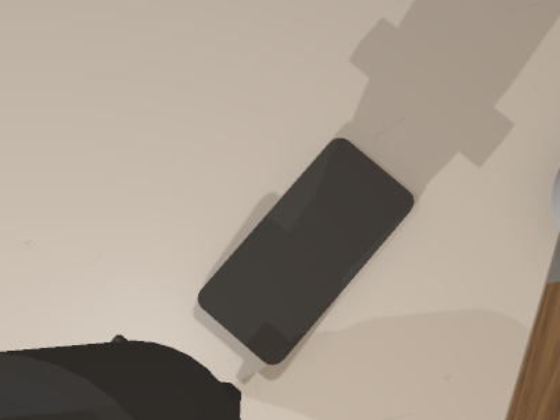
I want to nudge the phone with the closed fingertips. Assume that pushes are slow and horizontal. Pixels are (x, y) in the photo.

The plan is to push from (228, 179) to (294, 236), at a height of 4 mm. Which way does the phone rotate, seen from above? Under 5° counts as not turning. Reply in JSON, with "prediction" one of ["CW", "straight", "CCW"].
{"prediction": "straight"}
